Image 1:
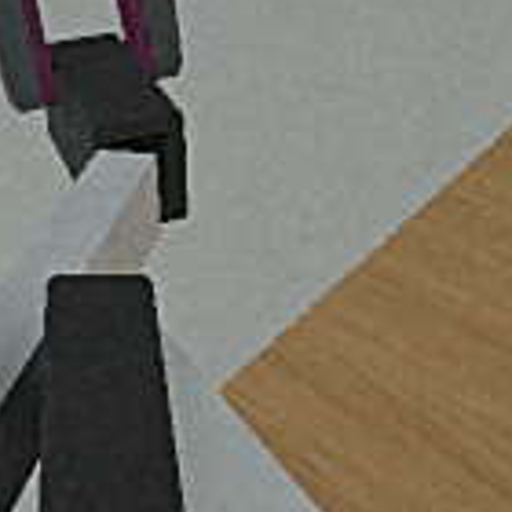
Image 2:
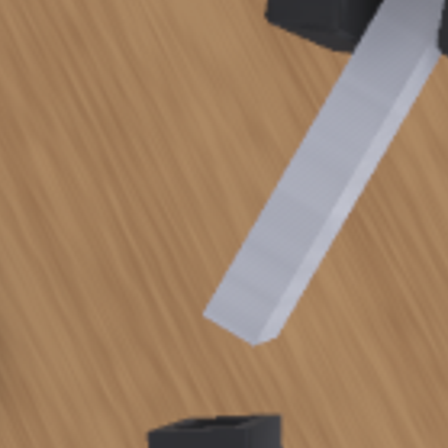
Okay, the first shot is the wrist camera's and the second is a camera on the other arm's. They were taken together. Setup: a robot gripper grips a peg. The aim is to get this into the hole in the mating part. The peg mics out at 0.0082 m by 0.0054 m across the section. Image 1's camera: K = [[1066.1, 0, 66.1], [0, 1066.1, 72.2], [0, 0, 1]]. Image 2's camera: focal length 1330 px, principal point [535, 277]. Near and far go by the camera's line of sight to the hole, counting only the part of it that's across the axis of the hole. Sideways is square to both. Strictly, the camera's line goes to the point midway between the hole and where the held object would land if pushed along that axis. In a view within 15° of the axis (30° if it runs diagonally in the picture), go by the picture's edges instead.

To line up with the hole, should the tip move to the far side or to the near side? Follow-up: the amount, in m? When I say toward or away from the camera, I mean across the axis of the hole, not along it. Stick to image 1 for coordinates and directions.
Far side, 0.005 m
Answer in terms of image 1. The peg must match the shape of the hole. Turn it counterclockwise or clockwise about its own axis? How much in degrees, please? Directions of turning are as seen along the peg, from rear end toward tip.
Clockwise, 1°
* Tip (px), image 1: [129, 192]
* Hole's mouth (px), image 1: [141, 174]
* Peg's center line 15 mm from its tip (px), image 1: [74, 280]
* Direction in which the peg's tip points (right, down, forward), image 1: [0.34, -0.37, 0.86]
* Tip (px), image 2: [240, 326]
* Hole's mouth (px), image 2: [216, 422]
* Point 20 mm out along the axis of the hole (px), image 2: [206, 213]
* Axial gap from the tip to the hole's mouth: 0.009 m
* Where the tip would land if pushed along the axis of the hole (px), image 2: [245, 425]
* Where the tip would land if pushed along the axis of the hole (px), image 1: [102, 148]
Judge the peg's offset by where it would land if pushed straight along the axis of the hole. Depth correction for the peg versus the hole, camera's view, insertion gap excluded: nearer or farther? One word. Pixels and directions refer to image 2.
farther
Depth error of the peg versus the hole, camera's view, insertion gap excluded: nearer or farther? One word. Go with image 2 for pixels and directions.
nearer
